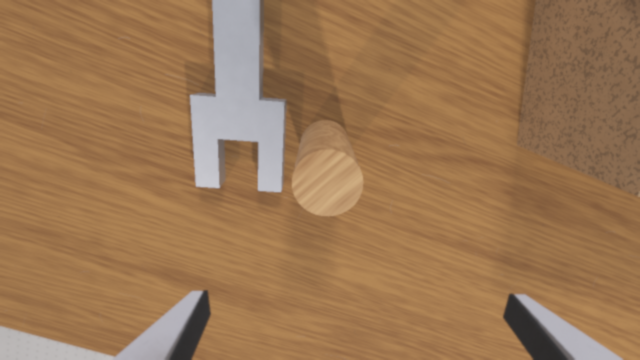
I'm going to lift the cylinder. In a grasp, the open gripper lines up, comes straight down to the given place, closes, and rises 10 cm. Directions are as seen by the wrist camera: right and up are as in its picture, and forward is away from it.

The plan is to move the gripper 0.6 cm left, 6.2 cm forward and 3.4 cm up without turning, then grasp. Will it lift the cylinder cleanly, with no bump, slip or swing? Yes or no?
Yes

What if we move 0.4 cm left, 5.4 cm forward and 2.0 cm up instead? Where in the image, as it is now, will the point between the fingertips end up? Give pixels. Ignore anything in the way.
(333, 206)

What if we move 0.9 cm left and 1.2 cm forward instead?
(322, 287)

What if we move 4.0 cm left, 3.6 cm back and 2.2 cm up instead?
(98, 241)
